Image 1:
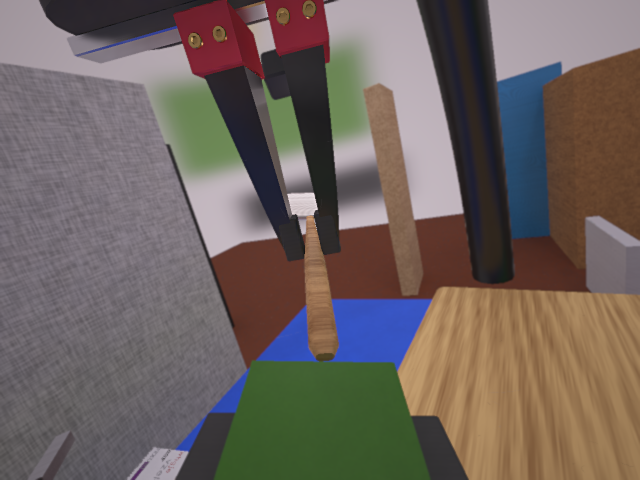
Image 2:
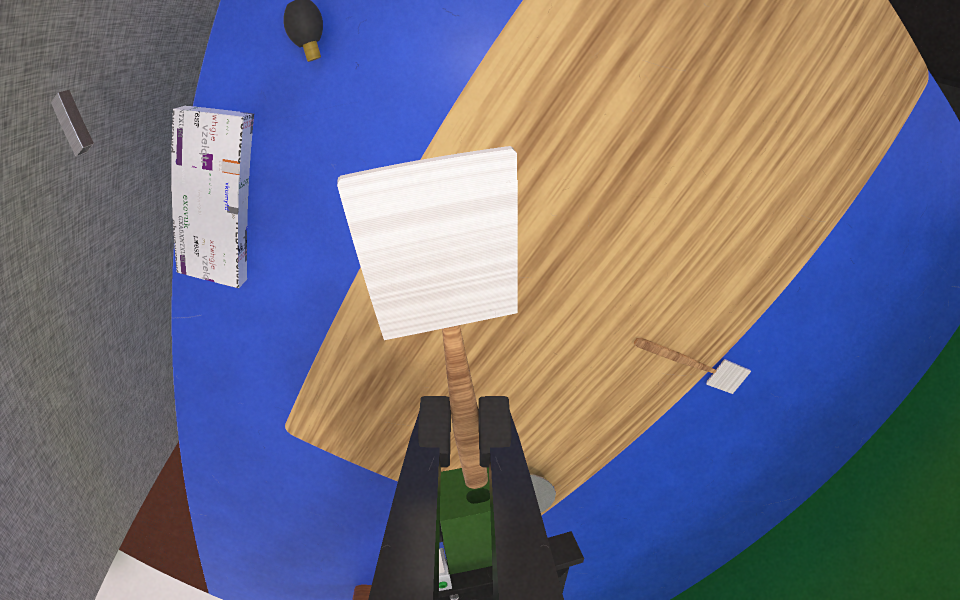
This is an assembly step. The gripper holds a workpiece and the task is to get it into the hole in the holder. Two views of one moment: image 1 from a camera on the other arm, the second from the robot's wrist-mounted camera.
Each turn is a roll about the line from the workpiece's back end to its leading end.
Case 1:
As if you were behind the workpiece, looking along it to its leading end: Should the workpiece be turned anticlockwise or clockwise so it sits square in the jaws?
clockwise
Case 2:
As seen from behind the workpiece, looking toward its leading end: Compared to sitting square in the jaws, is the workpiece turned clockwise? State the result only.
no
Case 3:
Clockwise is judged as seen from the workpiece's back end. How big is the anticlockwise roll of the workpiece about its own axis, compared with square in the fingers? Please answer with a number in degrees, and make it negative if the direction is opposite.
12
